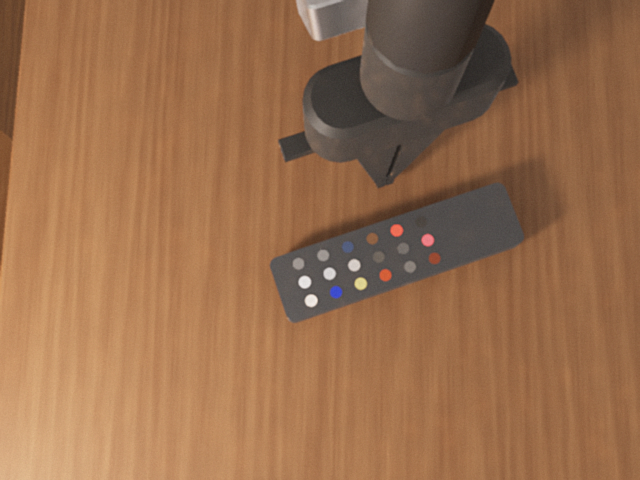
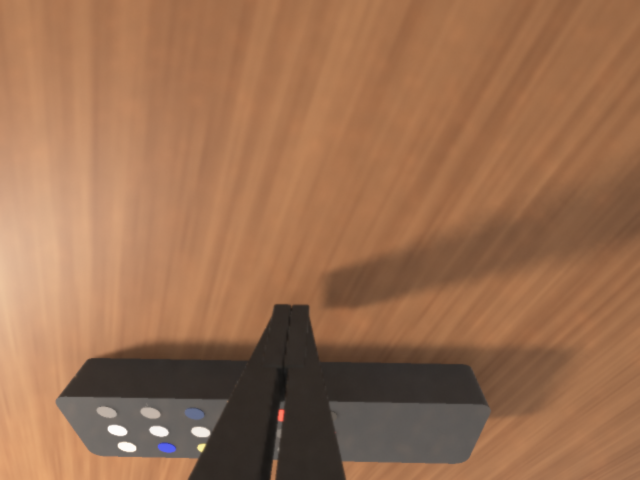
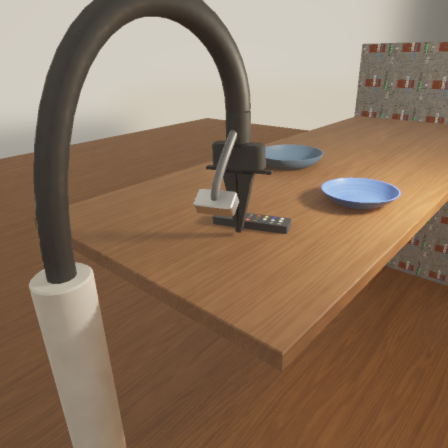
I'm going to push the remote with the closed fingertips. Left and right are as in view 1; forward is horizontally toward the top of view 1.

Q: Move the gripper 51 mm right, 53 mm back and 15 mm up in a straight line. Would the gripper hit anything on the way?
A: Yes
